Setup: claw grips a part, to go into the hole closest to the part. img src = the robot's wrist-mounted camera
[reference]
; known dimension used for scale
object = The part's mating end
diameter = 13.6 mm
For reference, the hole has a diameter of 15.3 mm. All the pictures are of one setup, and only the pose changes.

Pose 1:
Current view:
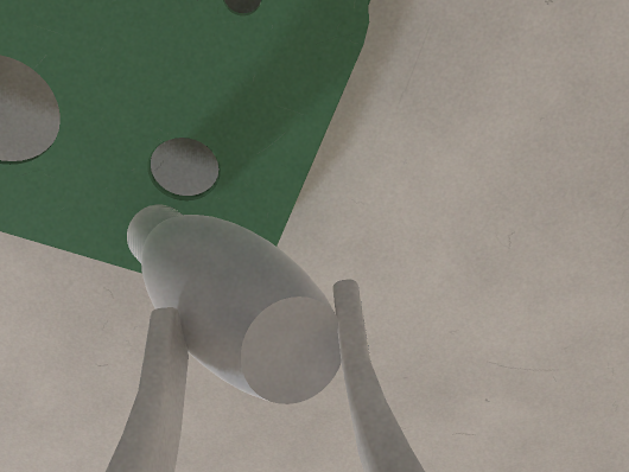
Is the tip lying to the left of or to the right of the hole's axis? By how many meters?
Left, 0.002 m
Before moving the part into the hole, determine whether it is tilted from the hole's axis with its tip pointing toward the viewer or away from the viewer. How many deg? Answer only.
Away, 26°
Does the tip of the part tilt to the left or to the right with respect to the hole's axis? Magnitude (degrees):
Left, 16°
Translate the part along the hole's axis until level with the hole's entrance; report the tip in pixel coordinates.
(162, 212)

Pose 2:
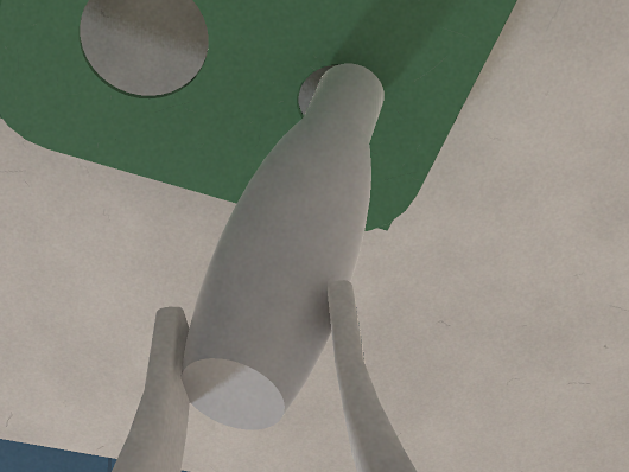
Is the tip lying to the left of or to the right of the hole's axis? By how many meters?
Right, 0.004 m
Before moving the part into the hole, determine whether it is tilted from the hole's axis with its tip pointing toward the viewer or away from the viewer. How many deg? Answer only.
Toward, 5°
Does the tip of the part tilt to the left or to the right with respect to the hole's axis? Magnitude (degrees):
Right, 18°
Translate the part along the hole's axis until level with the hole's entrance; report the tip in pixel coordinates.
(350, 84)

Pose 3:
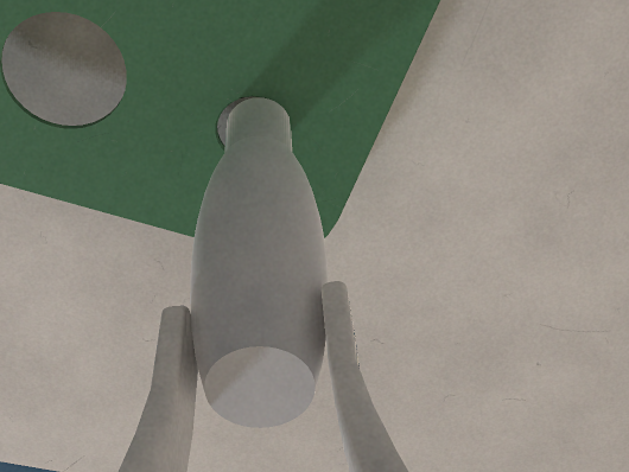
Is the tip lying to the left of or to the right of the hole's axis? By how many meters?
Right, 0.001 m
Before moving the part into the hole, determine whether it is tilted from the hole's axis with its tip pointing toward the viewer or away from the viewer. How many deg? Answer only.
0°
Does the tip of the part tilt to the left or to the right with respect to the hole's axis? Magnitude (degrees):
0°
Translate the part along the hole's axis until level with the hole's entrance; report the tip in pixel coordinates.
(258, 122)

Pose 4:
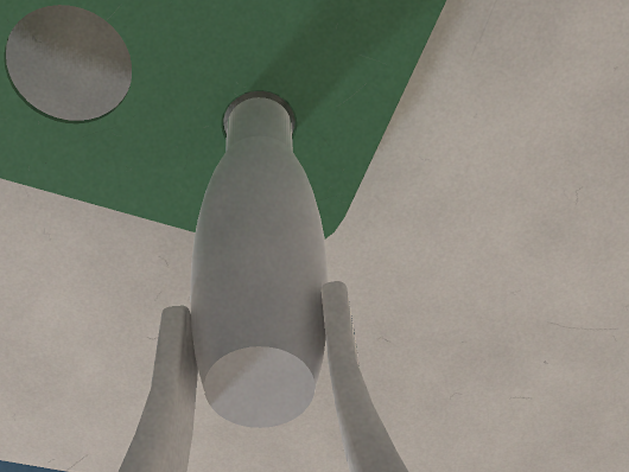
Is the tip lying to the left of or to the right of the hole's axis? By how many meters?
0.000 m
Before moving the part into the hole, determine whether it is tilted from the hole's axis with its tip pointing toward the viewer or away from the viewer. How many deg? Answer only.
0°
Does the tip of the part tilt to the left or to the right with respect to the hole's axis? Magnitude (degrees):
0°
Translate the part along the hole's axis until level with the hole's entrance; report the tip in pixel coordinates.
(259, 125)

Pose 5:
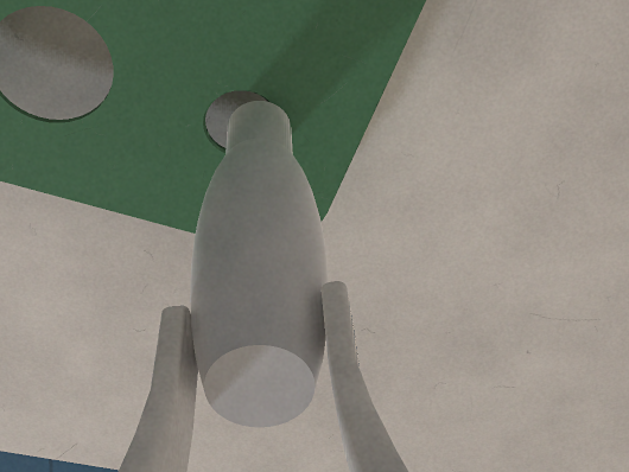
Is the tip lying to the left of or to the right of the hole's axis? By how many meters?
Right, 0.004 m
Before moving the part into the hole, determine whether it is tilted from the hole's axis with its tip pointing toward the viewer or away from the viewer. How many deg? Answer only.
Away, 2°
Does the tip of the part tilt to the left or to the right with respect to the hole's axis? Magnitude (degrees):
0°
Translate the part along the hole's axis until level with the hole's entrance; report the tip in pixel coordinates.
(259, 125)

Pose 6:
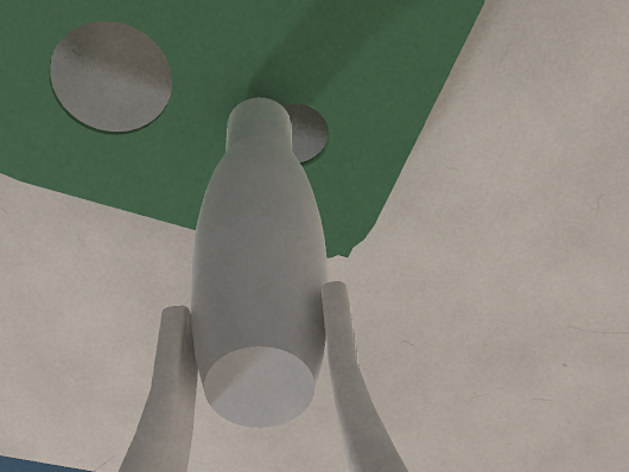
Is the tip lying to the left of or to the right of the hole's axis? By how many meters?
Left, 0.007 m
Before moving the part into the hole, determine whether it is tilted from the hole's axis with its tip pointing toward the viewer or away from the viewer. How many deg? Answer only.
0°
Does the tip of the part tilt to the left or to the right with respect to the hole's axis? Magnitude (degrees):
0°
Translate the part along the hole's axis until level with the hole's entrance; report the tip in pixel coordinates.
(259, 116)

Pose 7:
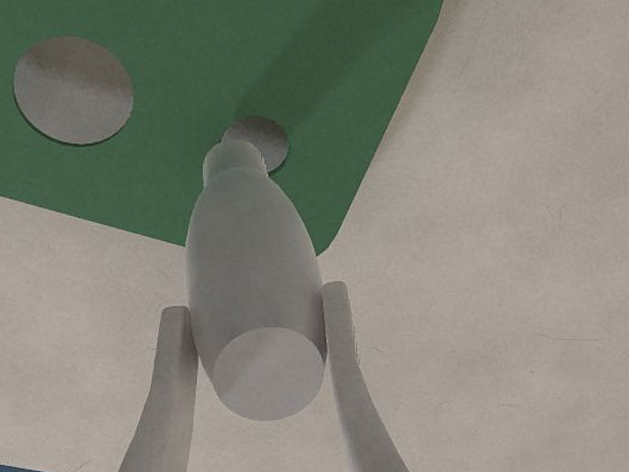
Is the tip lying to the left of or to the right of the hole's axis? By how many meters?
Left, 0.004 m
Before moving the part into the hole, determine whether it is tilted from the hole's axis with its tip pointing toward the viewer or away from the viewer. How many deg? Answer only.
Away, 9°
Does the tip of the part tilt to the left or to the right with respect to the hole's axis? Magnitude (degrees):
Left, 5°
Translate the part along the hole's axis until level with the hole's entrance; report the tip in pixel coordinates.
(234, 153)

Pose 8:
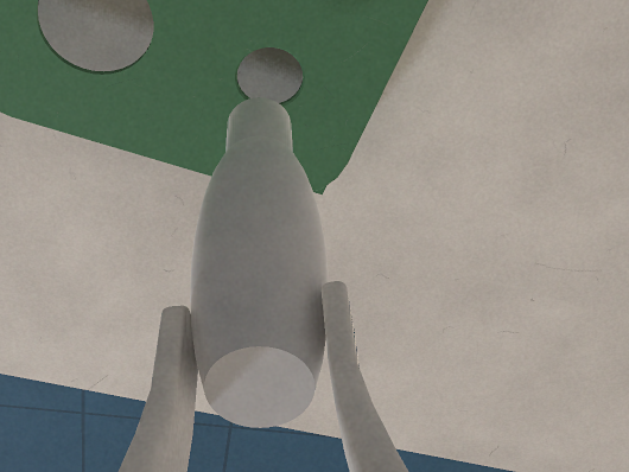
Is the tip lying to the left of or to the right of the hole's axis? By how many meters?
Left, 0.002 m
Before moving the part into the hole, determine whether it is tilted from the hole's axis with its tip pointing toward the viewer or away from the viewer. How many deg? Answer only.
Away, 4°
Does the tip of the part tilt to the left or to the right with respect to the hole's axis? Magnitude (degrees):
Left, 1°
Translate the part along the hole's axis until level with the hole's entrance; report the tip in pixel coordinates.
(261, 79)
